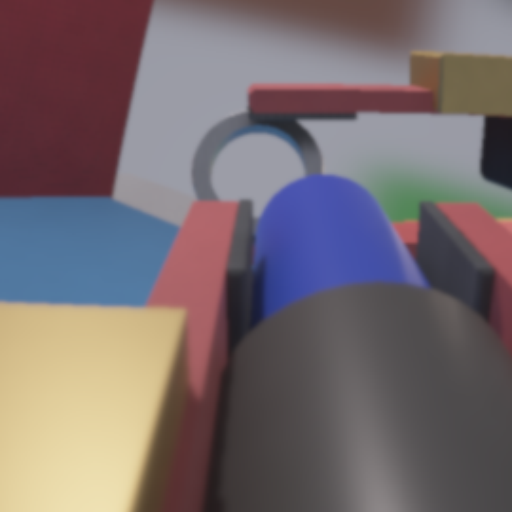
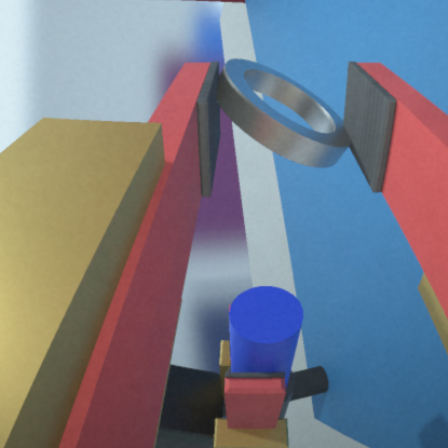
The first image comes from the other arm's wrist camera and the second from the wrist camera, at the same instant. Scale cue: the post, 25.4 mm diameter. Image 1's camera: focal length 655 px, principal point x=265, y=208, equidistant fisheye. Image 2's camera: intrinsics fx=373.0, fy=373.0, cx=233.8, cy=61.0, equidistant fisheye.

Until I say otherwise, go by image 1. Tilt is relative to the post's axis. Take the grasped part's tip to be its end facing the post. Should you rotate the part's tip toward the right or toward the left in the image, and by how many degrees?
Toward the left, 3°
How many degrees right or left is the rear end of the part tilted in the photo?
3° left.
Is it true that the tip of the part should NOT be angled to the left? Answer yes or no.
no
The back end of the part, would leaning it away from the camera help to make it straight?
No
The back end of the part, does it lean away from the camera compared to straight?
Yes
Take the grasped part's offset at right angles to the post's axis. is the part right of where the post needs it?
no
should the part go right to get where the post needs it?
yes
